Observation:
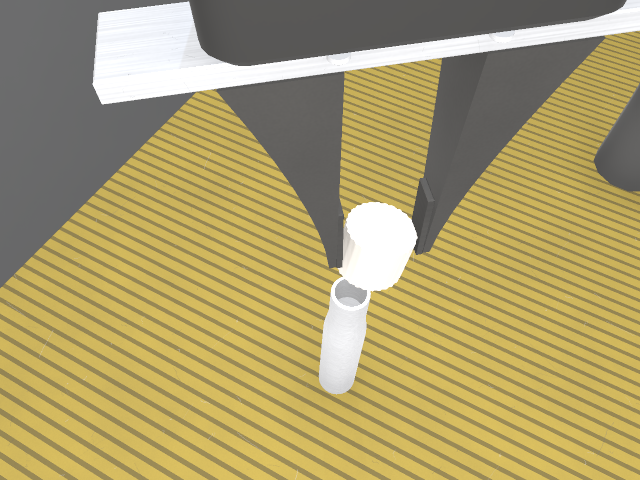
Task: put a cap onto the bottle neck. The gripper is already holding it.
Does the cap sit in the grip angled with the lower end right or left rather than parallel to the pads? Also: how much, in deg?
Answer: left, 12 degrees
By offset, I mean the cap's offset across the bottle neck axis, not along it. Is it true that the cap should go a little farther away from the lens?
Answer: Yes
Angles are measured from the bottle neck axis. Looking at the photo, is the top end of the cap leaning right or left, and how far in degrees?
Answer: Right, 6°
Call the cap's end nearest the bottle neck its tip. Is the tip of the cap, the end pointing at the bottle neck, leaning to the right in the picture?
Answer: No
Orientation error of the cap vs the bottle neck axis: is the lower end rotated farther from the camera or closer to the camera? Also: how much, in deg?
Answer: closer, 7 degrees
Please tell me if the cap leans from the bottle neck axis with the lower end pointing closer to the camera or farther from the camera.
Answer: closer
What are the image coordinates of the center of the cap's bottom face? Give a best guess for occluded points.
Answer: [368, 263]
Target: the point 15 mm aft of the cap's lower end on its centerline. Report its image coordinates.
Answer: [378, 237]
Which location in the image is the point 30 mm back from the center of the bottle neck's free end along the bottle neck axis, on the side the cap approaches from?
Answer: [356, 257]
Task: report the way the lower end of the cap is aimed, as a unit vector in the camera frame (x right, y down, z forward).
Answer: [-0.17, 0.64, 0.75]
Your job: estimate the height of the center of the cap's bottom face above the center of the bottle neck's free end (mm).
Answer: 52.3 mm
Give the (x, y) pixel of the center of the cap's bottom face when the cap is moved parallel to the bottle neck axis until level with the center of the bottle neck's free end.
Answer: [355, 325]
